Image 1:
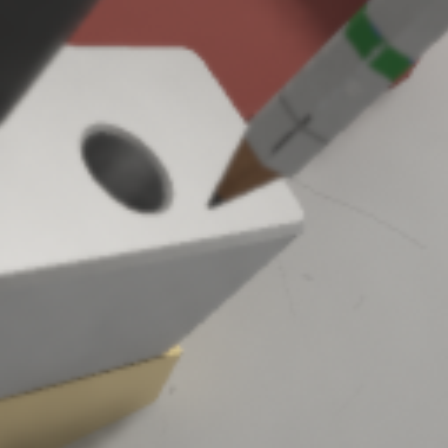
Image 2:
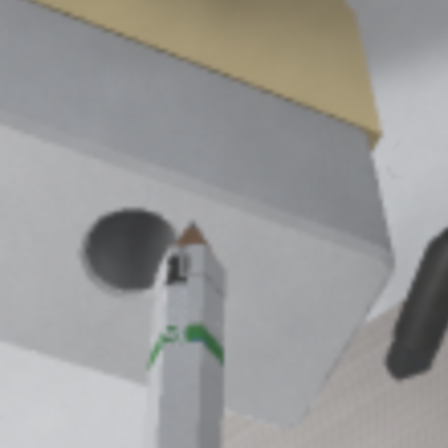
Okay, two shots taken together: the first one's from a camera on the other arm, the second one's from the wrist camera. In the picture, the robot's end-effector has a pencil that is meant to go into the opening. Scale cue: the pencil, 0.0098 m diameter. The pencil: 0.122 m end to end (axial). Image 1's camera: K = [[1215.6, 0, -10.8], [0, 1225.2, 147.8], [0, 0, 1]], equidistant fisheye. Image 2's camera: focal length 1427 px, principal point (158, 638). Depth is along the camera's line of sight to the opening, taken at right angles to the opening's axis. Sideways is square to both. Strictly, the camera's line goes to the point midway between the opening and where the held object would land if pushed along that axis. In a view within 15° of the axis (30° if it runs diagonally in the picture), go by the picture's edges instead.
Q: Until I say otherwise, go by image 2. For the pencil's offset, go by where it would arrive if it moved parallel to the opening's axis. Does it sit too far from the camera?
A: No.
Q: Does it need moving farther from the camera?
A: Yes.
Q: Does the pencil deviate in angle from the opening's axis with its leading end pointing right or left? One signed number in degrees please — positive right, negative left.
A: 3
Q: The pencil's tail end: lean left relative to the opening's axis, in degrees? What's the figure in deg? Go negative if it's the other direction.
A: 3
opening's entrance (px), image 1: (127, 168)
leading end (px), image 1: (209, 207)
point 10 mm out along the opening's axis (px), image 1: (168, 124)
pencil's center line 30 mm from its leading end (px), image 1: (364, 58)
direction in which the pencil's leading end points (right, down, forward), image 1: [-0.55, 0.62, 0.56]
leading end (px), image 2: (192, 224)
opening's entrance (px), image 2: (133, 254)
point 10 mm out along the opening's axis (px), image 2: (133, 292)
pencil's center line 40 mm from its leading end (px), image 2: (185, 394)
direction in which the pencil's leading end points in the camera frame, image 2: [0.04, -0.73, 0.68]
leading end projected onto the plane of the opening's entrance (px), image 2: (190, 184)
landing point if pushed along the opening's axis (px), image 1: (161, 253)
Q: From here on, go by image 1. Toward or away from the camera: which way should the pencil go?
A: Away from the camera
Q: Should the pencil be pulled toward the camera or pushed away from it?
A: pushed
